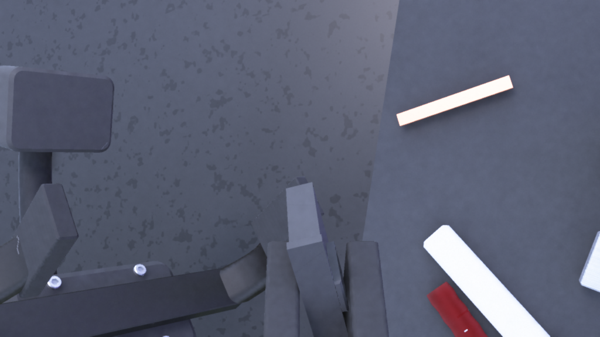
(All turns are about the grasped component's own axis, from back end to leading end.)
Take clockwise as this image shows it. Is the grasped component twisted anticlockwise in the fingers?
Yes

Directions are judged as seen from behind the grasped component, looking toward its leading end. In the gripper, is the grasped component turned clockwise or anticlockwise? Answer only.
Anticlockwise

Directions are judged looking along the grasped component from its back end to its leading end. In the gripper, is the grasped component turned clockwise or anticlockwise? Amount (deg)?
Anticlockwise, 14.1°

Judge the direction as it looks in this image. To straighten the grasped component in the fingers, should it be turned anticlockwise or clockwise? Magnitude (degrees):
Clockwise, 14.1°
